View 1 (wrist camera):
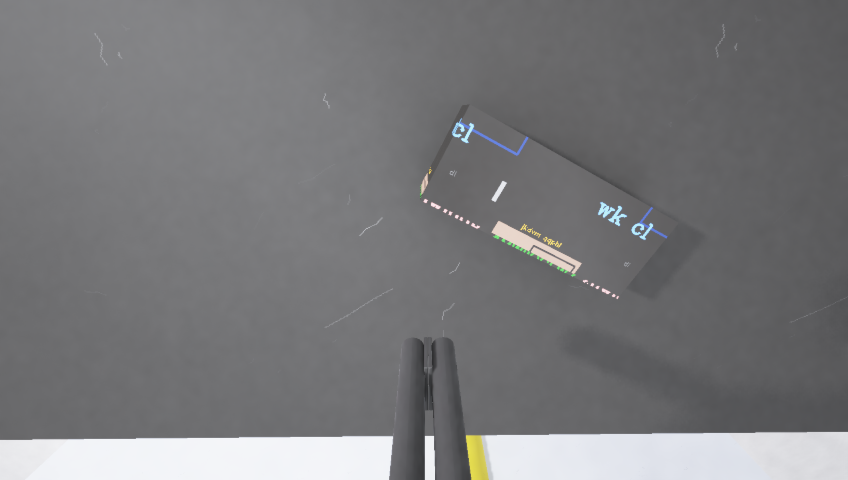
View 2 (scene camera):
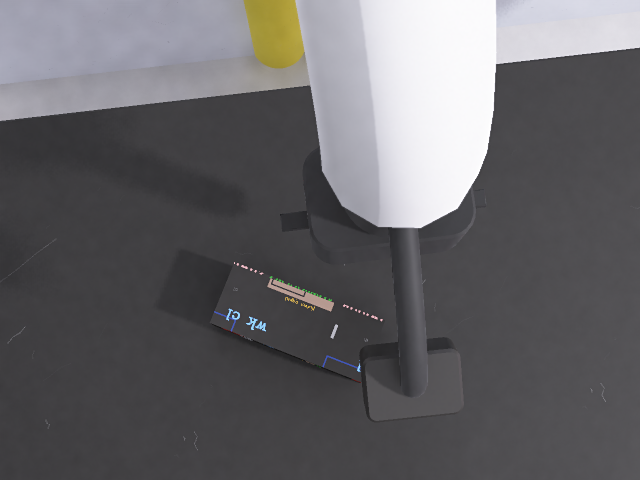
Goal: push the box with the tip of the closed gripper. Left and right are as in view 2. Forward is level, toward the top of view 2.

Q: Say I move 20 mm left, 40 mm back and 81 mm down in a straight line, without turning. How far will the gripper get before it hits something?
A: About 70 mm
